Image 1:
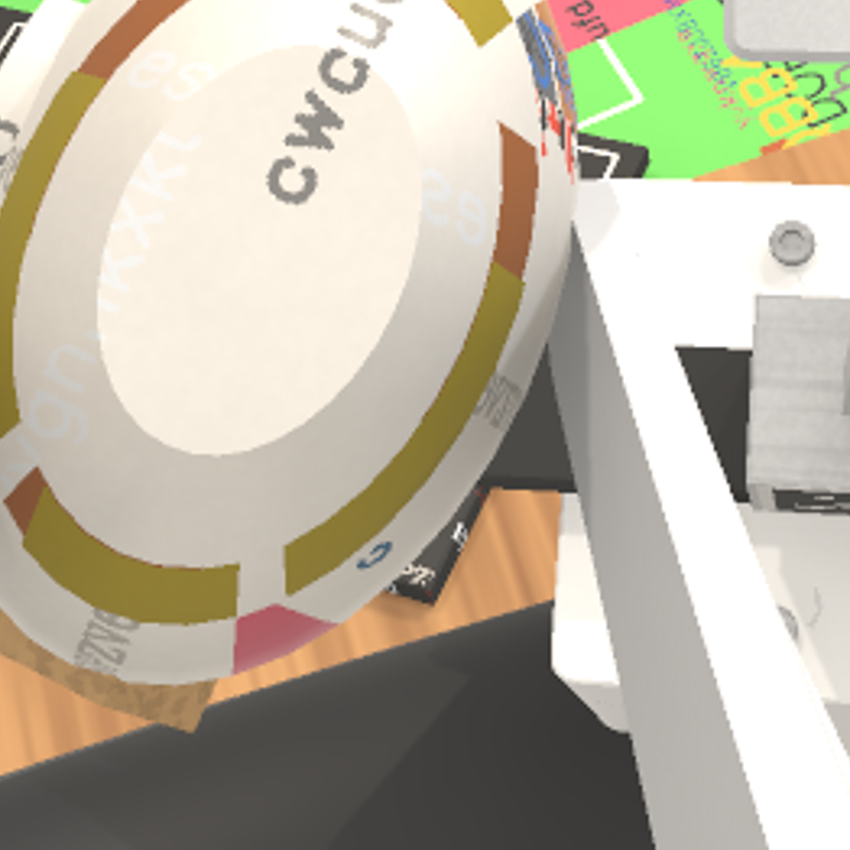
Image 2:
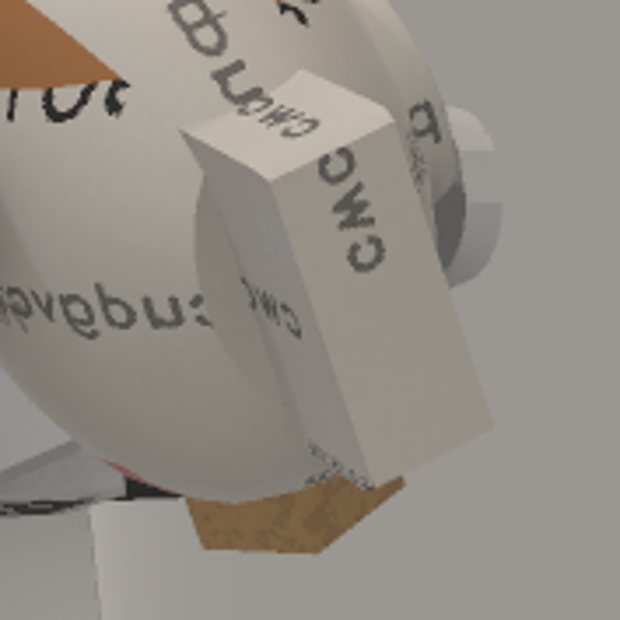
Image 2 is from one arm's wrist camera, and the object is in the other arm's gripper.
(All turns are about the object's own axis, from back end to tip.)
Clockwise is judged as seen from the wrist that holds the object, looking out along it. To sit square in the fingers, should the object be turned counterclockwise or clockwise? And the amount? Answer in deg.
Counterclockwise, 25°
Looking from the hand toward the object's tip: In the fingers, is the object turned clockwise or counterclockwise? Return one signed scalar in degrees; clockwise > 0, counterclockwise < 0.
25
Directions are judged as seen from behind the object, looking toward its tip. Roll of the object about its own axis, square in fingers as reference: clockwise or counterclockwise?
Clockwise
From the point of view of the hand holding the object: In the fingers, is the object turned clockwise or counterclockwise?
Clockwise
